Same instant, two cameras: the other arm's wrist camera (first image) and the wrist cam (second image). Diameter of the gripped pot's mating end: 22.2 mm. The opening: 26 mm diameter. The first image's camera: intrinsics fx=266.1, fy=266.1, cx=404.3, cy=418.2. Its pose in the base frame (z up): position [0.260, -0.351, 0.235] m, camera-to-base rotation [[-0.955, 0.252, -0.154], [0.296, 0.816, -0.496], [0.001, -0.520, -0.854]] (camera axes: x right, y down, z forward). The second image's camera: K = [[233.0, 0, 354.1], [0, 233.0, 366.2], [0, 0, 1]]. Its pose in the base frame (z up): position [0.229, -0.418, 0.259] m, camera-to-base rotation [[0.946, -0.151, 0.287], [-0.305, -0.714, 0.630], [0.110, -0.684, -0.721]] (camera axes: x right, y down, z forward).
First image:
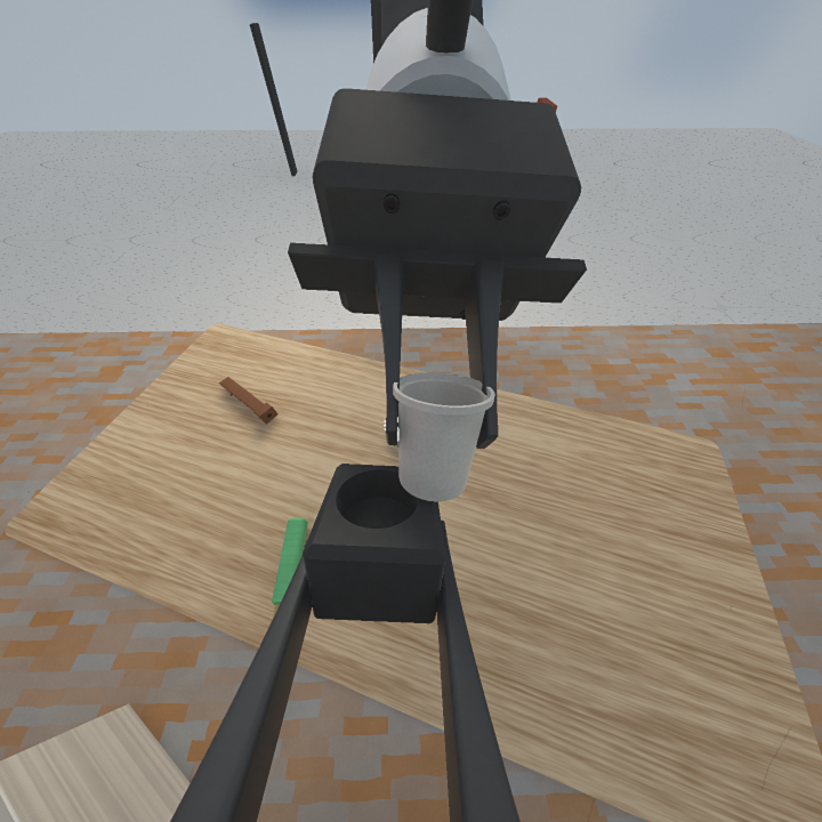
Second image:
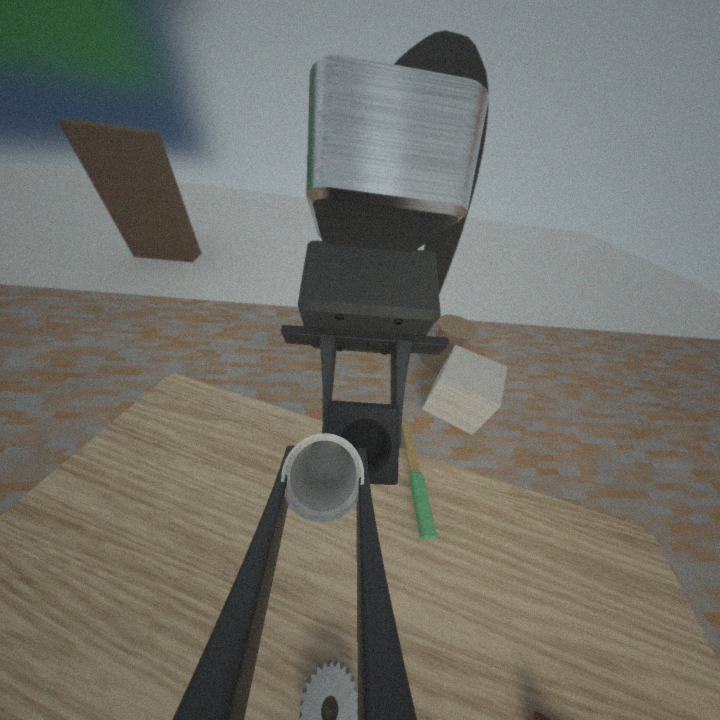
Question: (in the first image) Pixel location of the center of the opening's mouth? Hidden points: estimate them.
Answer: [378, 495]
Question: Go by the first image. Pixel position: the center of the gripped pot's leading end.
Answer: [432, 477]
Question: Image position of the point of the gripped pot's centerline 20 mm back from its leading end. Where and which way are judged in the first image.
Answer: [438, 424]
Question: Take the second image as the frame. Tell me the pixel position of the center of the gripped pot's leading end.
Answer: [328, 458]
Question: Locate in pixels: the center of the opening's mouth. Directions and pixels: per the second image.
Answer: [365, 445]
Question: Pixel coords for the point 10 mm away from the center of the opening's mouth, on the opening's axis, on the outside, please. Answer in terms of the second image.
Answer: [367, 448]
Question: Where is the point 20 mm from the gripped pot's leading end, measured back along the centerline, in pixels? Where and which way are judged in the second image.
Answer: [325, 468]
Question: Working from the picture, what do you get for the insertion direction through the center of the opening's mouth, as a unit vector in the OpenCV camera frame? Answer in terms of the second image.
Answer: [-0.05, 0.19, 0.98]
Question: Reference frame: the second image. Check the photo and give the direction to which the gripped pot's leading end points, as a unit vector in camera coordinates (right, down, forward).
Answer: [-0.05, 0.19, 0.98]
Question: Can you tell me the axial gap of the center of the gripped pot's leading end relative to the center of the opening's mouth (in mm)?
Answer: 3
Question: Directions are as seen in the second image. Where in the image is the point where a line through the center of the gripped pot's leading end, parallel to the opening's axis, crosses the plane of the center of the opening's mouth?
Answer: [328, 457]
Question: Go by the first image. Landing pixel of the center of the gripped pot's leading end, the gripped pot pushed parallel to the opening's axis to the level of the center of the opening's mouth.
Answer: [431, 484]
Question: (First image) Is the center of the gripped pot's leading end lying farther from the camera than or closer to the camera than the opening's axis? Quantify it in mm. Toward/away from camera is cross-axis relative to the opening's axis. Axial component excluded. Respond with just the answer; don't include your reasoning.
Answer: 7 mm farther
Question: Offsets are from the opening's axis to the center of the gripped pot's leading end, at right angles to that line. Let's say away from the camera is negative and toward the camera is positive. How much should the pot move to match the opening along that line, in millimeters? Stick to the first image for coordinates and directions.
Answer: +7 mm
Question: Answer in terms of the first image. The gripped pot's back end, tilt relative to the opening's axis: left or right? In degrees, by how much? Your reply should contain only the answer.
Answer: 0°
